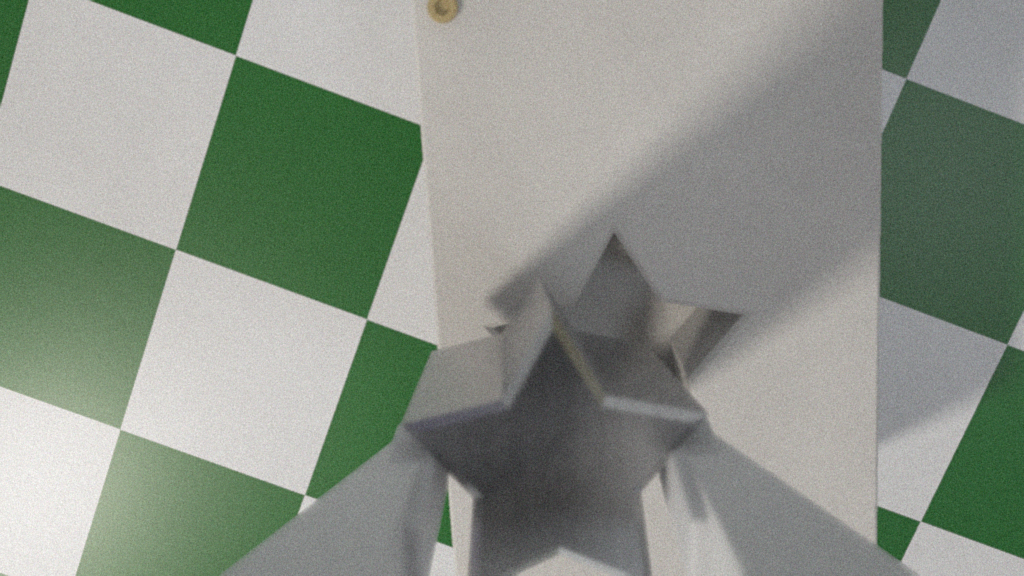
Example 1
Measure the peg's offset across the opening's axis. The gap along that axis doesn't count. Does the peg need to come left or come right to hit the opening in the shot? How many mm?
Right, 14.7 mm
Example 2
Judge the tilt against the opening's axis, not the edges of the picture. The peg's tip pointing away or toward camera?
away
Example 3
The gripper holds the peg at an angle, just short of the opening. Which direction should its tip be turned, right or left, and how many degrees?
Right, 2.8 degrees
